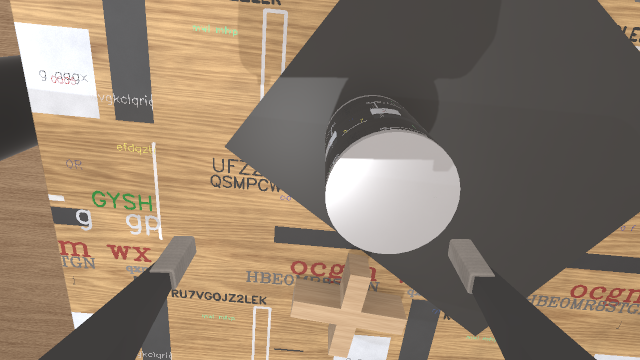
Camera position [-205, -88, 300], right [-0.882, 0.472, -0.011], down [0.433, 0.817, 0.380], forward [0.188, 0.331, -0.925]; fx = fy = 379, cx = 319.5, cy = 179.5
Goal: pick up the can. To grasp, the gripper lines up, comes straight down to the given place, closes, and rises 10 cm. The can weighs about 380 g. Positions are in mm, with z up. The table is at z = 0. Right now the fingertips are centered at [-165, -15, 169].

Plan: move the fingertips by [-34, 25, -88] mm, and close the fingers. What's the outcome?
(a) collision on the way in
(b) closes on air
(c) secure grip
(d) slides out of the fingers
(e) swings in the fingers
c

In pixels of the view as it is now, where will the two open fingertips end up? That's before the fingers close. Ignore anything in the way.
[307, 177] and [470, 179]

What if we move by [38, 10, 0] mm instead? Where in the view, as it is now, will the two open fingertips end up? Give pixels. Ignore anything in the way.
[137, 296] and [373, 299]

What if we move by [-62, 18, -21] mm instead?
[349, 193] and [582, 196]

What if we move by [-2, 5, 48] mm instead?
[160, 344] and [511, 349]

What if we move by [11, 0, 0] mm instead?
[173, 255] and [422, 258]

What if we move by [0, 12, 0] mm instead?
[212, 266] and [458, 269]

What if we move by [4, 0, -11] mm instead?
[196, 233] and [431, 236]

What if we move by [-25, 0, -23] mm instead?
[258, 194] and [486, 196]
